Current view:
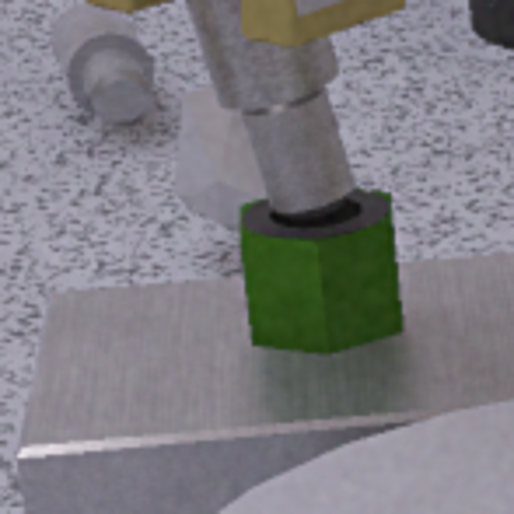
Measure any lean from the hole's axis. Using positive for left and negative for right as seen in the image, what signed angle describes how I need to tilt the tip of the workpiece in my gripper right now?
10.7°
